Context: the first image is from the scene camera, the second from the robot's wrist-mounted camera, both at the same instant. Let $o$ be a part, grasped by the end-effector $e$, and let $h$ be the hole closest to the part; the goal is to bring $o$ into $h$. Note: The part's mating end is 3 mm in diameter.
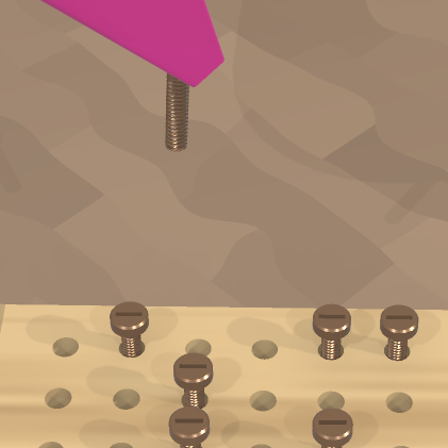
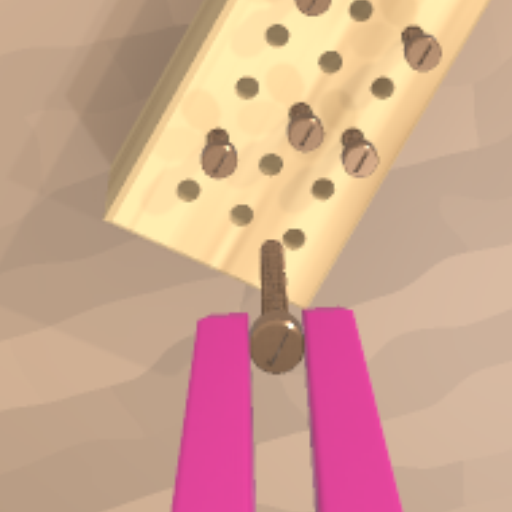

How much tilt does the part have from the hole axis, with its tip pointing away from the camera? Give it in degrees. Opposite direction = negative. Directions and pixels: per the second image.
7
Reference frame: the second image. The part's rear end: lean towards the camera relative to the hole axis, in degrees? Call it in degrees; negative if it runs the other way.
7
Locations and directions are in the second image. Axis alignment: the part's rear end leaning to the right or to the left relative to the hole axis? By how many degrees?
3° left
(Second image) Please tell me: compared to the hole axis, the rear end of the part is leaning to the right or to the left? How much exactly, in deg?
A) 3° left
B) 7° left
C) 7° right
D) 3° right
A
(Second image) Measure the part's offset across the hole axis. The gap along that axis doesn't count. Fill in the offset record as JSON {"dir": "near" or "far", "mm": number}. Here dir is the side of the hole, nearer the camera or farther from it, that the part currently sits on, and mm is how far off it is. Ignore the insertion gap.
{"dir": "far", "mm": 2}
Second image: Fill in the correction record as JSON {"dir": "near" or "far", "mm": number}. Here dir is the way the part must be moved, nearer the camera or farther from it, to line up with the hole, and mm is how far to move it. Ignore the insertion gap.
{"dir": "near", "mm": 2}
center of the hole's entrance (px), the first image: (198, 348)
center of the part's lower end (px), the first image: (176, 145)
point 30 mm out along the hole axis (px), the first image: (191, 204)
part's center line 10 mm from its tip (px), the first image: (177, 82)
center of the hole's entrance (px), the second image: (247, 87)
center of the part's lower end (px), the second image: (272, 250)
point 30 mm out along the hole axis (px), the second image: (263, 186)
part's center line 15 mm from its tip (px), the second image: (275, 320)
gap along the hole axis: 42 mm
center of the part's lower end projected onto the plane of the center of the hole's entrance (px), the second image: (247, 98)
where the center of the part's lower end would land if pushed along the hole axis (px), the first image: (187, 353)
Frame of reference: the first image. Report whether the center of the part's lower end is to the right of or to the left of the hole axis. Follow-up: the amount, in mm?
2 mm left
